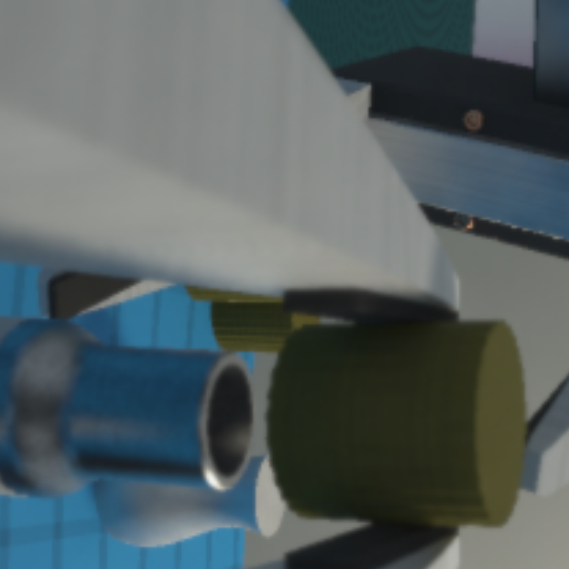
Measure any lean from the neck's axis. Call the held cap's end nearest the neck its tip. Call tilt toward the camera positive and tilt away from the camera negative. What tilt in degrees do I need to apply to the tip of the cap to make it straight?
+6°

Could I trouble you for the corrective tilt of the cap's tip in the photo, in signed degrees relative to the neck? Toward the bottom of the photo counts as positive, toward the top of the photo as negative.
-2°

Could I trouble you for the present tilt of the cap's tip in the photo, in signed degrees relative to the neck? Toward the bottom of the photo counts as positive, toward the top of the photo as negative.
+2°

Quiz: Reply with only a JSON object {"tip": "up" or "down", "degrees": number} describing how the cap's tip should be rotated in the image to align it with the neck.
{"tip": "up", "degrees": 2}
